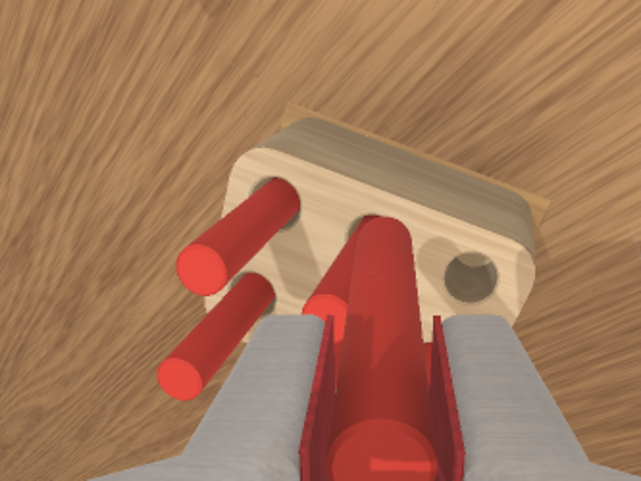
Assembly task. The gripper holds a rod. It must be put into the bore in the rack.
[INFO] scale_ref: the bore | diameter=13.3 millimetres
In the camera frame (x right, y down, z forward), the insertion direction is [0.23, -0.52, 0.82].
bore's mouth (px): (470, 279)
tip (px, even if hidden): (384, 243)
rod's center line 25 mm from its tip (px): (383, 286)
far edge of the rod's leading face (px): (378, 266)
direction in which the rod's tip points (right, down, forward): [0.07, -0.50, 0.87]
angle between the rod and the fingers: 0°
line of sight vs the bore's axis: 20°
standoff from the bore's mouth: 41.4 mm
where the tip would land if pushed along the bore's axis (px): (412, 190)
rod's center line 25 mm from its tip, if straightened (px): (359, 291)
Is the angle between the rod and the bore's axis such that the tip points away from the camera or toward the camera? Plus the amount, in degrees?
4° away
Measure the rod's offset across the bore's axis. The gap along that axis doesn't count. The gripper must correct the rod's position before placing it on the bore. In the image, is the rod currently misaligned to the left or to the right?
To the left
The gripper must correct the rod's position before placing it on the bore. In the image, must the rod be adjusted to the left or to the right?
To the right
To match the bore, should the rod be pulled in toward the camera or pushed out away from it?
Pushed out
